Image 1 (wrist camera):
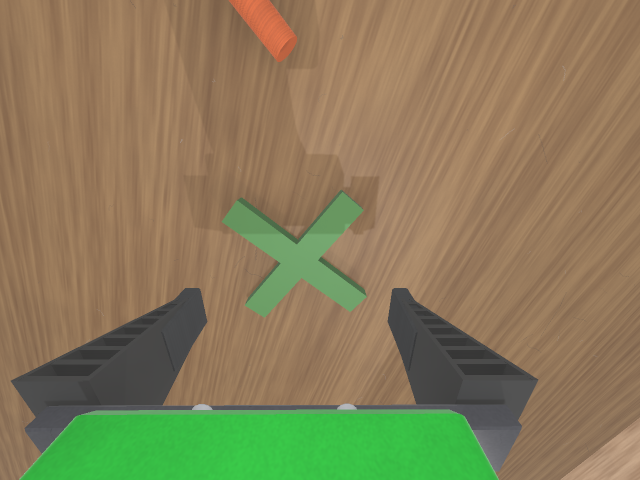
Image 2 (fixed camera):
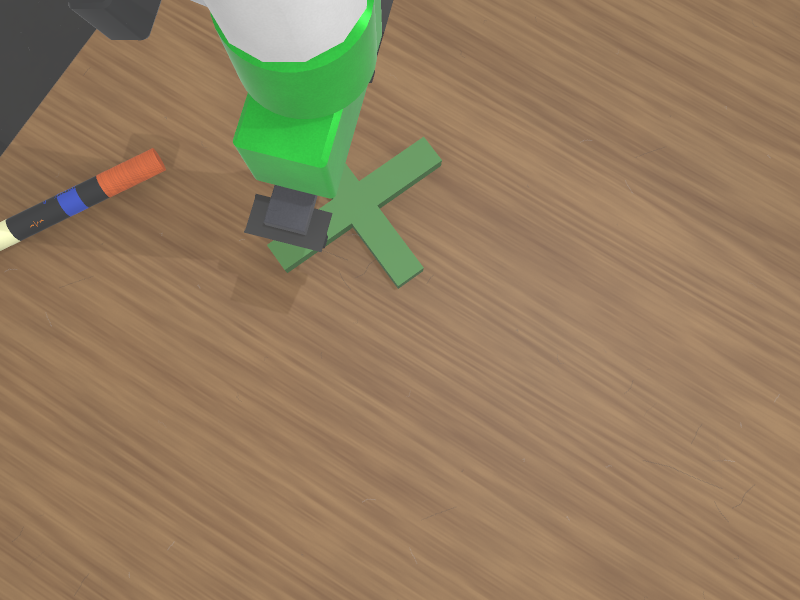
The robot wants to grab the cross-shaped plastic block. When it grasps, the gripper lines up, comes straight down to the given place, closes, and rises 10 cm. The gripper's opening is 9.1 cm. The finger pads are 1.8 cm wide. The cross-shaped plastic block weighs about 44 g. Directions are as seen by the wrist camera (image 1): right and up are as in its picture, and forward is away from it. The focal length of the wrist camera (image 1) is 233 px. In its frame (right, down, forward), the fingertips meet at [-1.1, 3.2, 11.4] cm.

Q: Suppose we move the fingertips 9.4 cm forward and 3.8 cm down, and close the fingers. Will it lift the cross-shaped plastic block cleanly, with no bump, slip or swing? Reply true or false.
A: false
